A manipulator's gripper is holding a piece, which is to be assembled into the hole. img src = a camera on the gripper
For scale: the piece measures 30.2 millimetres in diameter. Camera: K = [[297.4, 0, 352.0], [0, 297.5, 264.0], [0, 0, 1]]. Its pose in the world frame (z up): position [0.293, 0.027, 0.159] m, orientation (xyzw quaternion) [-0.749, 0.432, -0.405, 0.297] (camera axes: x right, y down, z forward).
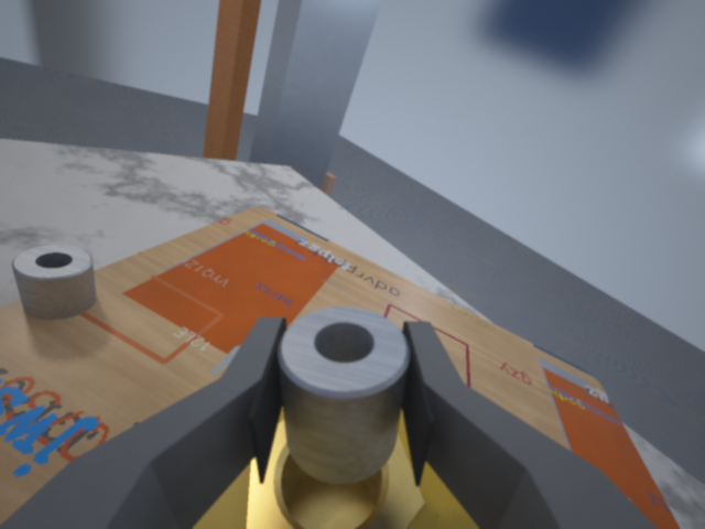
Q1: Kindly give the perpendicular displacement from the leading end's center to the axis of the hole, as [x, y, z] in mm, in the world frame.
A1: [-0.1, 2.5, -0.9]

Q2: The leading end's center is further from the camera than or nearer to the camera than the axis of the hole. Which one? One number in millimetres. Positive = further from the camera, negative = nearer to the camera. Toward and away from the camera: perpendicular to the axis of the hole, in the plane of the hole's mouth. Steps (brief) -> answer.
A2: Leading end at (341, 423), hole at (332, 468)
Gap along the axis ≈ 21.9 mm
Pushed straight in, it lands at (340, 471)
Its miss has a component of 2.6 px nearer to the camera
Scale that way ≈ 3.45 px/mm
Offset = 2.6 / 3.45 = 0.8 mm
Answer: -0.8

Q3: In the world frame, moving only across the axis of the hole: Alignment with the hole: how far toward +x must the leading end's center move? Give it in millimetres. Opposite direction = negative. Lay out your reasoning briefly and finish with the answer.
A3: Move to the right ≈ -2.5 mm, along [0.32, -0.89, 0.31]
Move further from the camera ≈ 0.8 mm, along [0.95, 0.31, -0.11]
x: -2.5 × 0.32 + 0.8 × 0.95 = 0.0 mm
Answer: 0.0

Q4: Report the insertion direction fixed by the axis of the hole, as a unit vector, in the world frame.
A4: [0.00, -0.33, -0.94]

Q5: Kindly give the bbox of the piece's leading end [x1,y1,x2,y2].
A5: [285, 380, 397, 483]

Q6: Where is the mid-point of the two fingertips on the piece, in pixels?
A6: (344, 348)

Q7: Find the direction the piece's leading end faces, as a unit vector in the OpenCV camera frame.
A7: [-0.04, 0.90, 0.44]

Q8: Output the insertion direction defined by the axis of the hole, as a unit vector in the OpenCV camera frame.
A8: [-0.04, 0.90, 0.44]

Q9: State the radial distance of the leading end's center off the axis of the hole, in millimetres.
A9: 2.7
